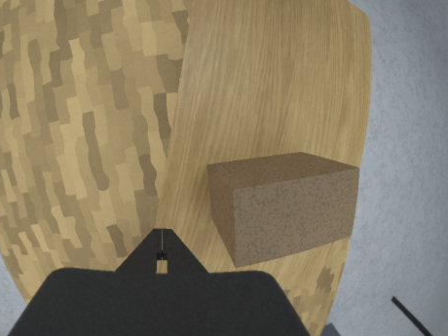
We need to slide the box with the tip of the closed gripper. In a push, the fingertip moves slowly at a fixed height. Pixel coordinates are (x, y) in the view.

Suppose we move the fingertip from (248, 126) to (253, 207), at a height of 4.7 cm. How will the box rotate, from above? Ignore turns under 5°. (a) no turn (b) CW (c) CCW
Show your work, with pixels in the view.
In the view, it goes mostly down.
The center of mass is at (278, 197).
The push's line passes left of the center of mass.
Pushing down, left of the center of mass, turns it counterclockwise.
Answer: c
